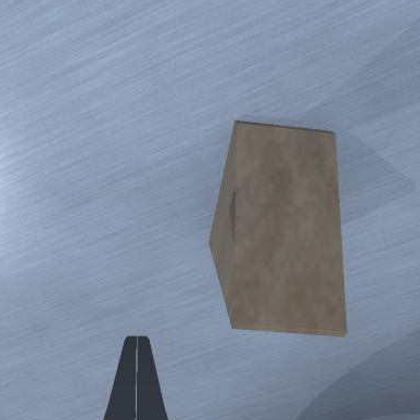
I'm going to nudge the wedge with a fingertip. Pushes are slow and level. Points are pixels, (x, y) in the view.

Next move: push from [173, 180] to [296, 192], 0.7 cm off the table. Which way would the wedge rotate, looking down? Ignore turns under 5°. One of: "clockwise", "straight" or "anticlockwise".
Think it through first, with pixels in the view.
In the view, it goes mostly right.
The center of mass is at [273, 228]. Projected to the push's height, it's at [267, 217].
The push's line passes above the center of mass.
Pushing right, above the center of mass, turns it clockwise.
Answer: clockwise
